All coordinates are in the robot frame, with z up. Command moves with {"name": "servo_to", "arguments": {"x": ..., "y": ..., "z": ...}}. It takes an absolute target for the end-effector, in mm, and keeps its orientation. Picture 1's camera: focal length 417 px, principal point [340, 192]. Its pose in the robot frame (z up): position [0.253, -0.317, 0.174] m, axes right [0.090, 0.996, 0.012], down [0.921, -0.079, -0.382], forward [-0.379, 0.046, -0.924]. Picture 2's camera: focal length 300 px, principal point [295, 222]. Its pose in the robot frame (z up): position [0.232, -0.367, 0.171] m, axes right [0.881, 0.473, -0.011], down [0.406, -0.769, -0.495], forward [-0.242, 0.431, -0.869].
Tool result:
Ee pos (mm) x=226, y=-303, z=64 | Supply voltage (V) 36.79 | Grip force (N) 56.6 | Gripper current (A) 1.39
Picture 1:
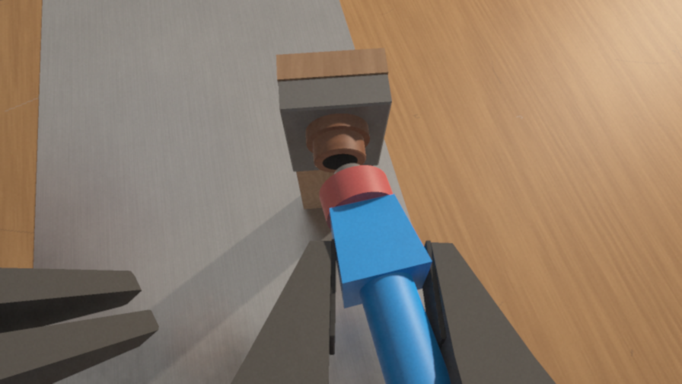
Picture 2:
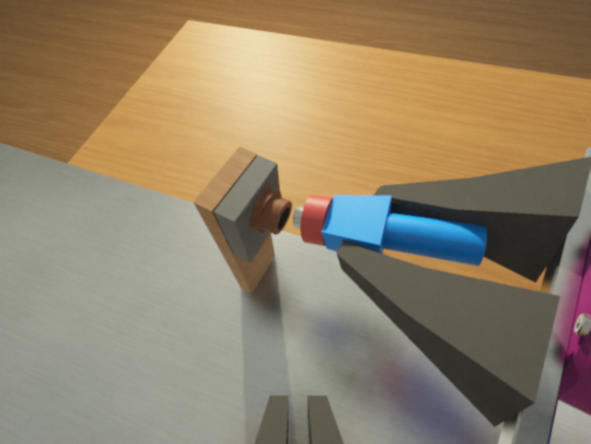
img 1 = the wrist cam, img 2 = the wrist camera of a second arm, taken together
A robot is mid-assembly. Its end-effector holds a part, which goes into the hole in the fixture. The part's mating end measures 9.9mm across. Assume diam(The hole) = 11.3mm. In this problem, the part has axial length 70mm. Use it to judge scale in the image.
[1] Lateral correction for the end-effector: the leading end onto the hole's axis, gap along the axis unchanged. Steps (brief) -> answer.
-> Now at x=226, y=-303, z=64
Move by x=0, y=-2, z=-3
x: 226 + 0 = 226
y: -303 - 2 = -305
z: 64 - 3 = 61
=> {"name": "servo_to", "arguments": {"x": 226, "y": -305, "z": 61}}
